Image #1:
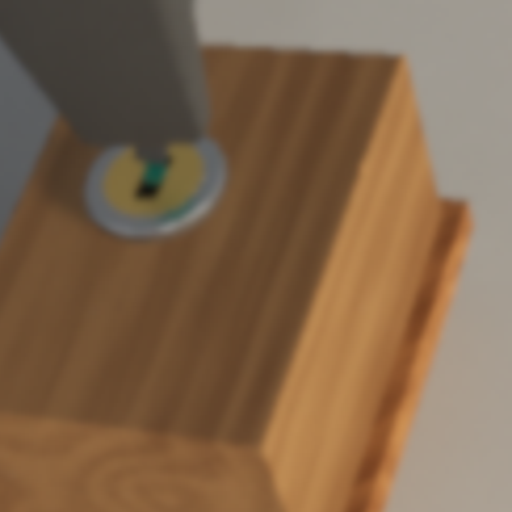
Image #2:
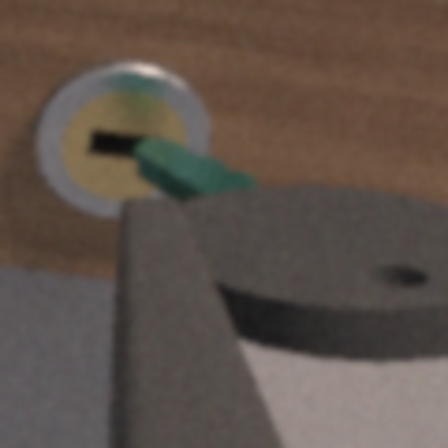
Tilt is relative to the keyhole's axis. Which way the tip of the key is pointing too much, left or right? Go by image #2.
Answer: It points too much to the left.
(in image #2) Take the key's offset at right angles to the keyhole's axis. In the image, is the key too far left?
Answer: No
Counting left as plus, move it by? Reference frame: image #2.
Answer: 2.6 mm
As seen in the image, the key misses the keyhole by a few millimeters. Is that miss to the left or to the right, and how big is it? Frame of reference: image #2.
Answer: To the right, 2.6 mm
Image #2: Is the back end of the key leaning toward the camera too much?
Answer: Yes
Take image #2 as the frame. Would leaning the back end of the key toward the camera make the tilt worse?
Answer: Yes
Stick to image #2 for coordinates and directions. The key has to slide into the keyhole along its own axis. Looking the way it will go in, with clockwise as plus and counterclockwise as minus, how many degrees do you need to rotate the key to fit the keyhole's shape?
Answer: +8.2°
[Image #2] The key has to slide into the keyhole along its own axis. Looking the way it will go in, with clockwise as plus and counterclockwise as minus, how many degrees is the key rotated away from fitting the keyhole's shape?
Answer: -8.2°
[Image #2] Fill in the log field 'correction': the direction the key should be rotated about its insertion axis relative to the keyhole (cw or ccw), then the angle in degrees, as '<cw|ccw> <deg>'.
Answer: cw 8.2
